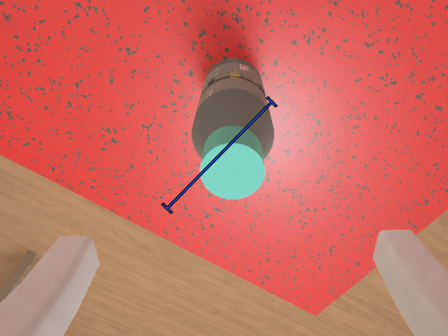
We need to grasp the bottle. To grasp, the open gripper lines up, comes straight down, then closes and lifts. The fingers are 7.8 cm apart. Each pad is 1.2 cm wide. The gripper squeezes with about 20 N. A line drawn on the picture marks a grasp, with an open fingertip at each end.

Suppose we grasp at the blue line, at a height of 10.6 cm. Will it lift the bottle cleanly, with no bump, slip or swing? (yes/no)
yes
